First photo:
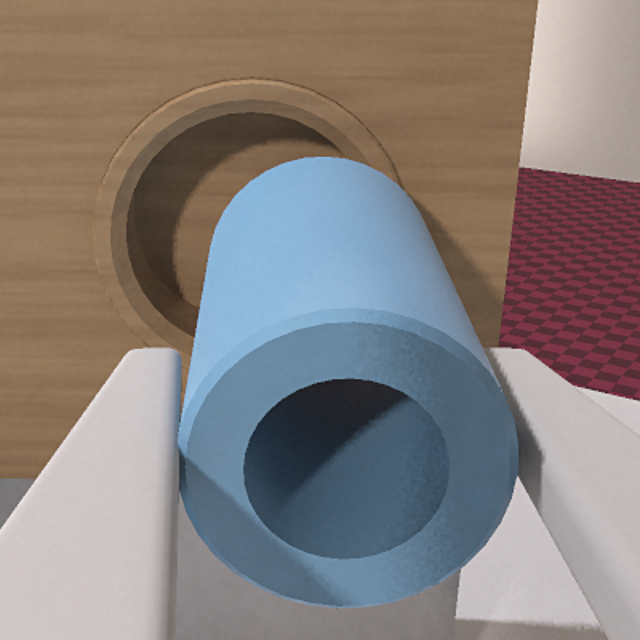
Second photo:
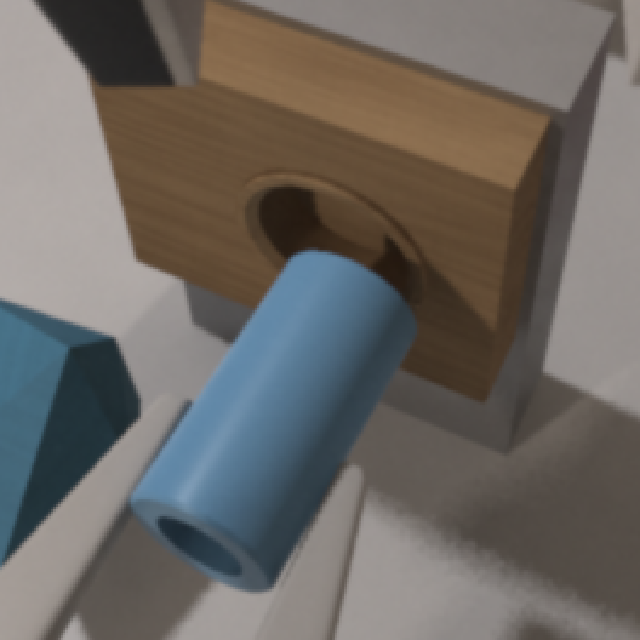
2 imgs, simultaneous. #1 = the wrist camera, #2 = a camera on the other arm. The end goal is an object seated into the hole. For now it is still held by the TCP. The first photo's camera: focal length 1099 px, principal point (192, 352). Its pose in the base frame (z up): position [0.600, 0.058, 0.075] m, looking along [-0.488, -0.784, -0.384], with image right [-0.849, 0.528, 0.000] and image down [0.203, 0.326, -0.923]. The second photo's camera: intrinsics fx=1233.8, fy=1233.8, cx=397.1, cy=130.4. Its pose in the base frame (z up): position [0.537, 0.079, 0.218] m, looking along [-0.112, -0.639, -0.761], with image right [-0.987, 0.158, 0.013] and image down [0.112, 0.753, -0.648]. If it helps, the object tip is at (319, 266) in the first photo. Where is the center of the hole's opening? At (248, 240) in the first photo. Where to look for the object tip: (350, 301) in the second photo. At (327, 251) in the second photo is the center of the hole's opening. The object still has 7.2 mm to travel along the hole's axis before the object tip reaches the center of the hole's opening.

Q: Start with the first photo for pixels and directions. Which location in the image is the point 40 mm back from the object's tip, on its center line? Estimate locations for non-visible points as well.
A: (339, 420)

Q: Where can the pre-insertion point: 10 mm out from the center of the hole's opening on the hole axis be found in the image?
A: (250, 265)

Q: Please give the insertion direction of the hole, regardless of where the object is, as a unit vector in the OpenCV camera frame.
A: [0.03, -0.38, 0.92]

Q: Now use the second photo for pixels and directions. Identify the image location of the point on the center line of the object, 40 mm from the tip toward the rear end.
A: (229, 497)

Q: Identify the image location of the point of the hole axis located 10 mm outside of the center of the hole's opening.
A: (302, 294)

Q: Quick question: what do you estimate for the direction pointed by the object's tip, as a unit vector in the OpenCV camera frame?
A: [0.45, -0.68, 0.58]

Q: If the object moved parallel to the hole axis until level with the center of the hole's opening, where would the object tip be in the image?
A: (368, 270)

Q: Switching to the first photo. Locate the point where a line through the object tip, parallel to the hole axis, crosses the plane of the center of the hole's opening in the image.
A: (314, 248)

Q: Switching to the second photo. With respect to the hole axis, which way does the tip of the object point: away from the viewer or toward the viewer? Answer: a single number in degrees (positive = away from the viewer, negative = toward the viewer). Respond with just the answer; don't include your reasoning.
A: -0.8

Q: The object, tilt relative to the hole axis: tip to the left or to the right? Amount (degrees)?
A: Right, 1.9°

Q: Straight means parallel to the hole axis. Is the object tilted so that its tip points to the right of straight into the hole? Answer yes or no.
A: yes

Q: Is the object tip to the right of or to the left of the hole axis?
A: Right

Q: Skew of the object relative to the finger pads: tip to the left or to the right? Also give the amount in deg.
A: Right, 3.8°
